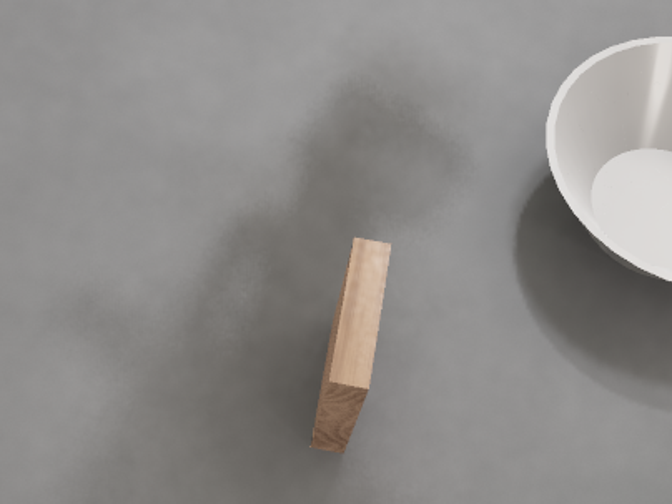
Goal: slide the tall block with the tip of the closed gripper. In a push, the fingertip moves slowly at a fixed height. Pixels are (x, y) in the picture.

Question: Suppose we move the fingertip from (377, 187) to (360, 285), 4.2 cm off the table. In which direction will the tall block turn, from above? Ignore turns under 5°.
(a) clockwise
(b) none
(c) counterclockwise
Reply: b
